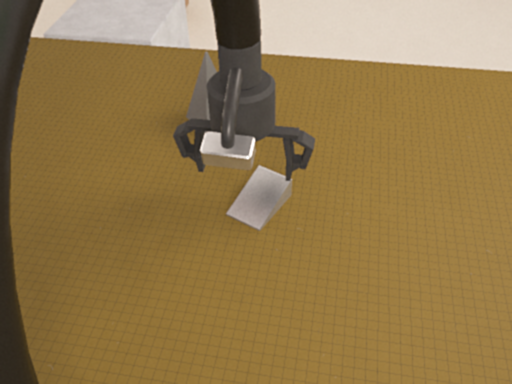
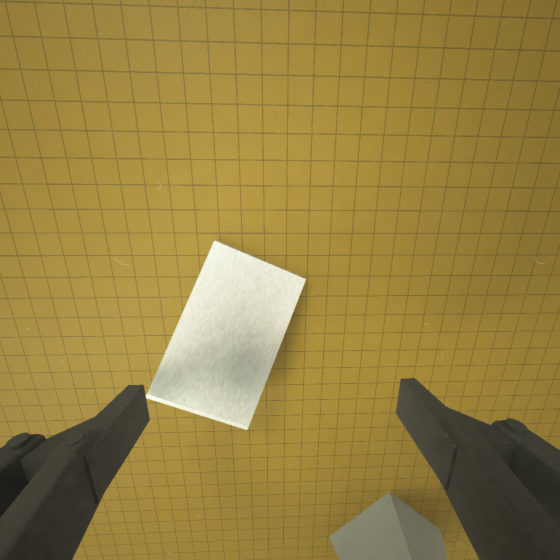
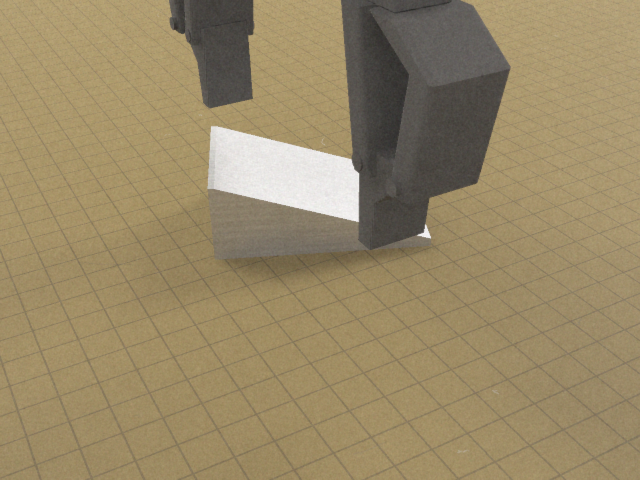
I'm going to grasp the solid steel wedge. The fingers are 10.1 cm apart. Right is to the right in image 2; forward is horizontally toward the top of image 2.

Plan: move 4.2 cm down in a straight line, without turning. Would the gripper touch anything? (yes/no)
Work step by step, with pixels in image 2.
Path of the gripper's tip: (274, 399) to (273, 345)
Height above the table: 3.7 cm to -0.5 cm
After 1.0 cm, a finger hits the solid steel wedge at (160, 401).
Answer: yes
